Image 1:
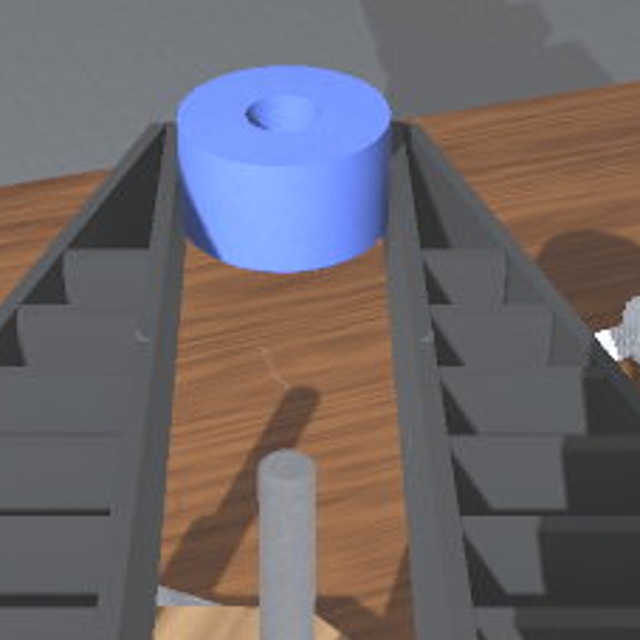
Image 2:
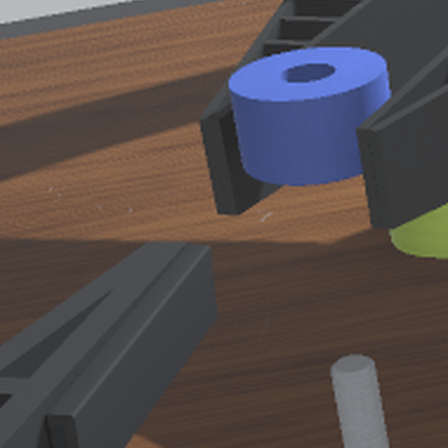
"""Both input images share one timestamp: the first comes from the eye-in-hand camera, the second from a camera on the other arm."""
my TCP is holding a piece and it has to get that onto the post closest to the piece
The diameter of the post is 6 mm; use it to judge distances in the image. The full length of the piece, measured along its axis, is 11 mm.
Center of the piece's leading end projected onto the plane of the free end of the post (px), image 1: (285, 470)
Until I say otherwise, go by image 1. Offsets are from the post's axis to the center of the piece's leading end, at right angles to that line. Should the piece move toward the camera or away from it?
away
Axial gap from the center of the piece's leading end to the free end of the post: 30.1 mm
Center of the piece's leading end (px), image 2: (320, 155)
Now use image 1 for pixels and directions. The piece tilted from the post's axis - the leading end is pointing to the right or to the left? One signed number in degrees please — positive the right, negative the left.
1
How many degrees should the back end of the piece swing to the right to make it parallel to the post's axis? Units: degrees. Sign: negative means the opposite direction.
1
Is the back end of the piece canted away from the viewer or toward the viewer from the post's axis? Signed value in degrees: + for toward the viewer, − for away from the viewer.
1
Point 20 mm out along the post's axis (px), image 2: (328, 230)
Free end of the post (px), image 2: (352, 363)
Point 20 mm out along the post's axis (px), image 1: (287, 302)
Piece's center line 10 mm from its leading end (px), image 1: (283, 124)
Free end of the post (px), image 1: (287, 464)
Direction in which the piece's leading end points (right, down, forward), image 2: [0.08, 0.89, 0.44]
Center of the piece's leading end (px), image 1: (285, 217)
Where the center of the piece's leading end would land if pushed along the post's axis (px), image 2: (356, 360)
